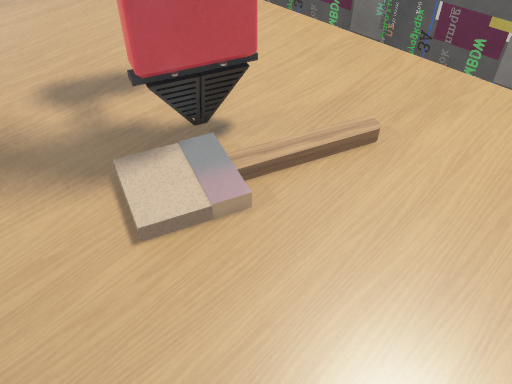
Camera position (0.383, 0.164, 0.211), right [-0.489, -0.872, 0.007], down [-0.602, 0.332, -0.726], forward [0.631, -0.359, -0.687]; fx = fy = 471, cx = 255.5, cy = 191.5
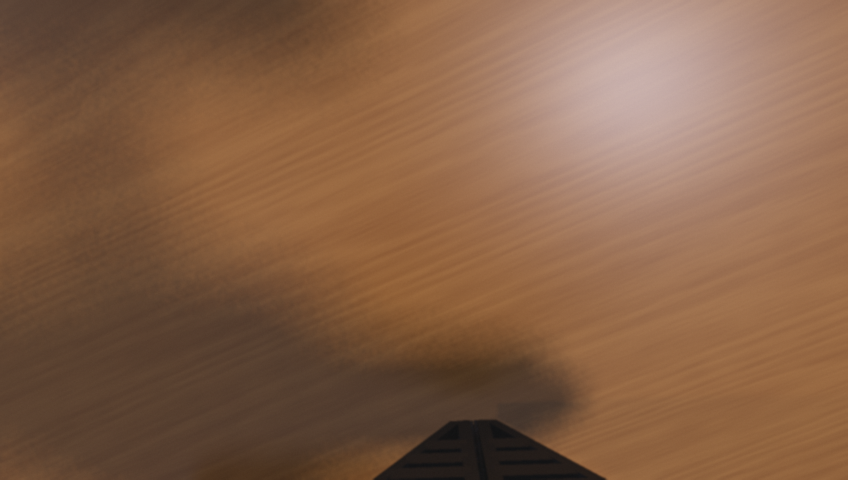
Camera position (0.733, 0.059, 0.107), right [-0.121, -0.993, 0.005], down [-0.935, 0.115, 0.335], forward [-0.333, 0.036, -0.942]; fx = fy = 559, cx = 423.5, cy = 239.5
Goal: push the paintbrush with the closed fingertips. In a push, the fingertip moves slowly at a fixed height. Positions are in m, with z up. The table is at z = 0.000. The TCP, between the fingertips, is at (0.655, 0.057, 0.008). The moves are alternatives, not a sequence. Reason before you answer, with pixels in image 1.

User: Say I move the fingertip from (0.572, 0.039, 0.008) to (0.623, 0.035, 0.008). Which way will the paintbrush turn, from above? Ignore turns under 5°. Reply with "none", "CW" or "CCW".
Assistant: Center of mass: (226, 169)
Path: (278, 180) to (247, 137)
Looking along the push, its line passes 0.026 m right of the center of mass.
Pushing on the right turns it counterclockwise.
Answer: CCW

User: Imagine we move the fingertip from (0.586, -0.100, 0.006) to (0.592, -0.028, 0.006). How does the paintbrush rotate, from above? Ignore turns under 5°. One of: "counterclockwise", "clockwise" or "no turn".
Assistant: Center of mass: (226, 169)
Path: (423, 113) to (343, 135)
The line of the push goes through the center of mass.
That leaves almost no lever to turn it.
Answer: no turn

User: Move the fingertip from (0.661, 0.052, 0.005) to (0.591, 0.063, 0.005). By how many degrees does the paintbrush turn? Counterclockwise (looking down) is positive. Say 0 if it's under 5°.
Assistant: Center of mass: (226, 169)
Path: (203, 119) to (231, 177)
Looking along the push, its line passes 0.001 m left of the center of mass.
That leaves almost no lever to turn it.
Answer: 0

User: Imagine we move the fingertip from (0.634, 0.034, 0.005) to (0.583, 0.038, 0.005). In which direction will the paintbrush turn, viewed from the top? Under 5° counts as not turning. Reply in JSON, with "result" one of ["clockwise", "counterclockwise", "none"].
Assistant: Center of mass: (226, 169)
Path: (240, 132) to (271, 174)
Looking along the push, its line passes 0.026 m left of the center of mass.
Pushing on the left turns it clockwise.
Answer: {"result": "clockwise"}

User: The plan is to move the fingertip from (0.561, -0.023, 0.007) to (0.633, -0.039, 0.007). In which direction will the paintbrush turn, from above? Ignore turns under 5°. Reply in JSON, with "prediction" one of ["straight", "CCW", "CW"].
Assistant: Center of mass: (226, 169)
Path: (365, 161) to (323, 104)
Looking along the push, its line passes 0.092 m right of the center of mass.
Pushing on the right turns it counterclockwise.
Answer: {"prediction": "CCW"}
